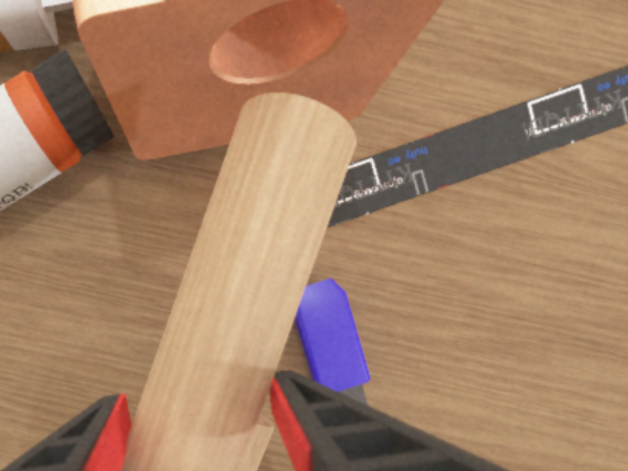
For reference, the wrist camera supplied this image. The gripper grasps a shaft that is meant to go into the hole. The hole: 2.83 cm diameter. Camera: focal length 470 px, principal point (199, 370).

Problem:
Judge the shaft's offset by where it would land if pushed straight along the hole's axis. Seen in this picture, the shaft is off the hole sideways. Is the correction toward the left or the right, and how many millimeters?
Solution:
Toward the left, 1.7 mm

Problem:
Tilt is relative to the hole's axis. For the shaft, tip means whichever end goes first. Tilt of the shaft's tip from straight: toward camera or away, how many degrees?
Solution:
Away, 12.3°

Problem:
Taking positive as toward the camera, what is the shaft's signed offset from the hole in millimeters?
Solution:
-1.7 mm

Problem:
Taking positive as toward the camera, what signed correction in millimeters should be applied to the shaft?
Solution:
+1.7 mm

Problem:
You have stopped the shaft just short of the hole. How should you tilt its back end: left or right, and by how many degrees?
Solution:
Right, 27.1°
